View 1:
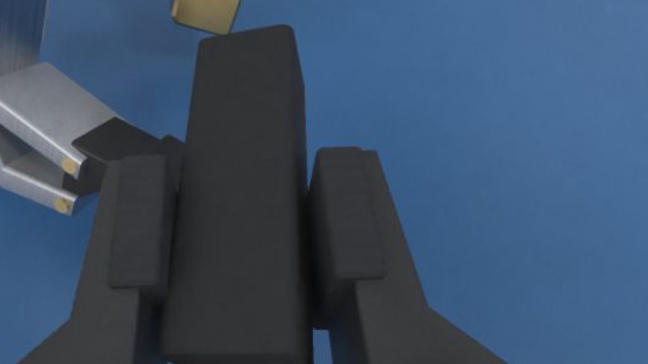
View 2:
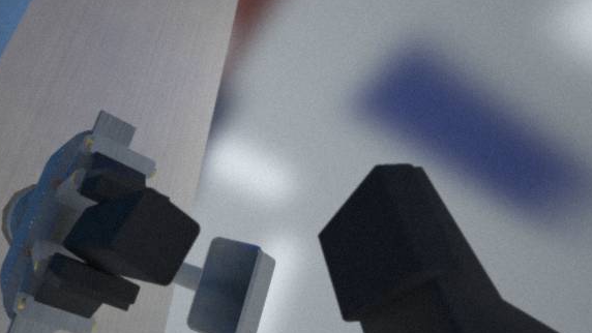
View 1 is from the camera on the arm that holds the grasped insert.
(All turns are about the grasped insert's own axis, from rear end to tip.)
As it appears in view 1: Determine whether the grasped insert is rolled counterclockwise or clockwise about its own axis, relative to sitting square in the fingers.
Counterclockwise
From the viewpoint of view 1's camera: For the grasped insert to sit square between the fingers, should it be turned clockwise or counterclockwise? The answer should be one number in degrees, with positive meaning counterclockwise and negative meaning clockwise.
-13
